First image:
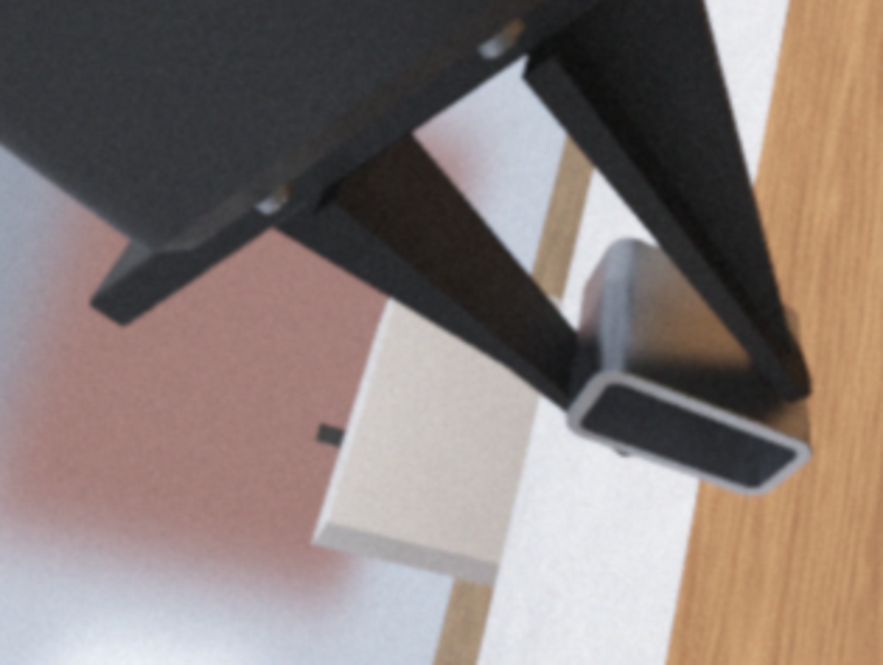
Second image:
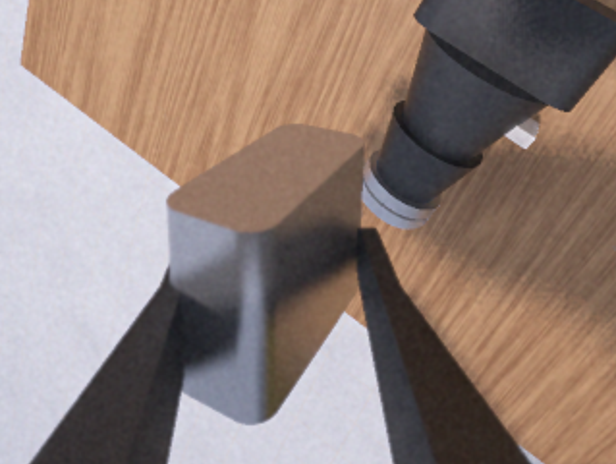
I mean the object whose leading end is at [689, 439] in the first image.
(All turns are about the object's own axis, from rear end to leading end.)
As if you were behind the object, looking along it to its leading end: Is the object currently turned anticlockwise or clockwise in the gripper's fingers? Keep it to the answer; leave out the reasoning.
clockwise
